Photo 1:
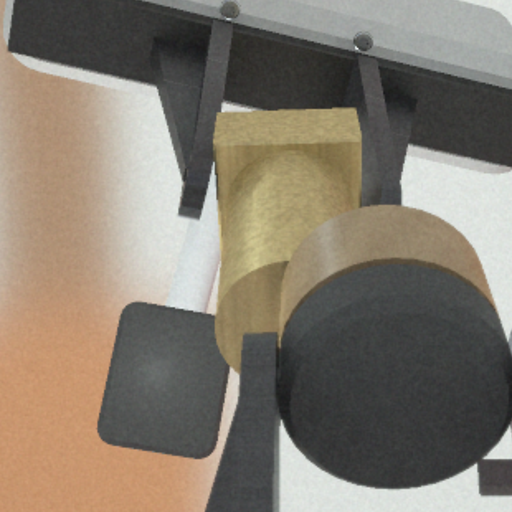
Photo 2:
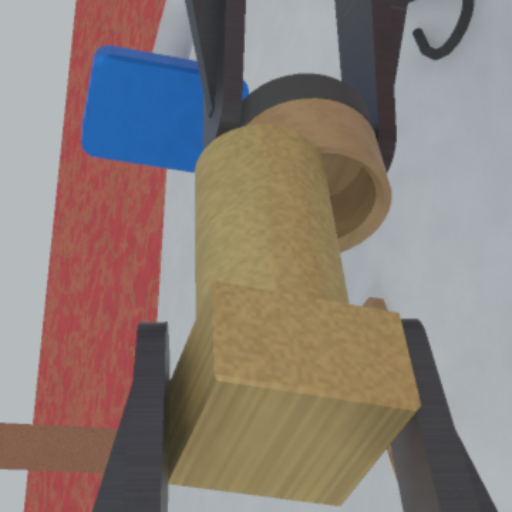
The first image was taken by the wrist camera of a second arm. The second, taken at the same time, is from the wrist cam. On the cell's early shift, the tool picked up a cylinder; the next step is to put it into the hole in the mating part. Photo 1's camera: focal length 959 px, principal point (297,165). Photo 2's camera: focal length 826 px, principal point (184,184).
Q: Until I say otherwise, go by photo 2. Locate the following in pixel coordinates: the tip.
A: (259,175)

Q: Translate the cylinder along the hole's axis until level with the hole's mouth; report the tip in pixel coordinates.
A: (258,170)

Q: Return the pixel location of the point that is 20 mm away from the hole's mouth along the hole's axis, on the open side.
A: (329,288)

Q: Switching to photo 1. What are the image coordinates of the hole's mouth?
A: (383,295)

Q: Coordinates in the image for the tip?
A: (293,328)

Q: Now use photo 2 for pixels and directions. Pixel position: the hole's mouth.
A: (313,206)

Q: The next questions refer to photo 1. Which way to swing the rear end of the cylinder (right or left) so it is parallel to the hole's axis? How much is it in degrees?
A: right, 1 degree

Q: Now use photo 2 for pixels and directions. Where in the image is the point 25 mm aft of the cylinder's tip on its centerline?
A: (269,282)

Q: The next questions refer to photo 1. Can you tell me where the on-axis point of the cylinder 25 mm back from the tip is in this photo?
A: (290,243)

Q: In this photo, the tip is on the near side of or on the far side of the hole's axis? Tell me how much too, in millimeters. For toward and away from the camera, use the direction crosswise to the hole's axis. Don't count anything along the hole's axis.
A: far side, 5.6 mm

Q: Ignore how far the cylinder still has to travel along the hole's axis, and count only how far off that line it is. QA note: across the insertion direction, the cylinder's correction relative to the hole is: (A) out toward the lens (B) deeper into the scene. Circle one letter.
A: A

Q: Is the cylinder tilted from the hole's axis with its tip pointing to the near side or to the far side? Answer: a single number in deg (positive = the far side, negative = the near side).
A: 0

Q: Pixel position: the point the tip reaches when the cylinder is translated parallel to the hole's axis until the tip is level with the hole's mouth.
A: (293,334)

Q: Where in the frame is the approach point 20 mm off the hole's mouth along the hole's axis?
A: (373,228)
